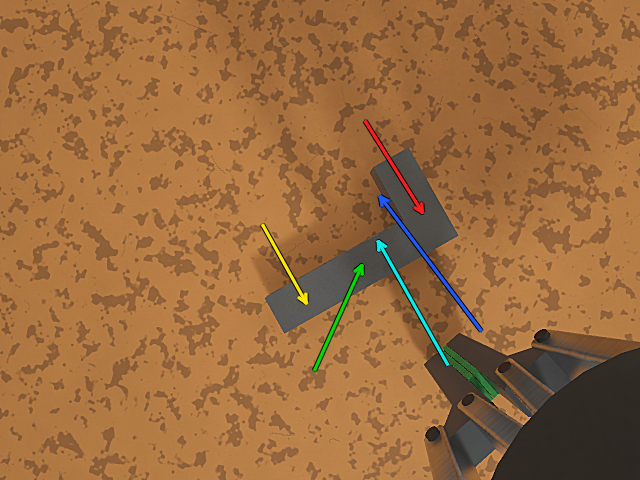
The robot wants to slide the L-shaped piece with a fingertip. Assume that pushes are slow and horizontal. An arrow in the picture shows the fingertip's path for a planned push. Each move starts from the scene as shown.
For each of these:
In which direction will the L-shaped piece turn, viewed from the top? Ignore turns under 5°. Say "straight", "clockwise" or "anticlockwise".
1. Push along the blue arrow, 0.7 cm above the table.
anticlockwise
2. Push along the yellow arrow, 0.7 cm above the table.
anticlockwise
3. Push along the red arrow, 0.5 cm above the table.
clockwise
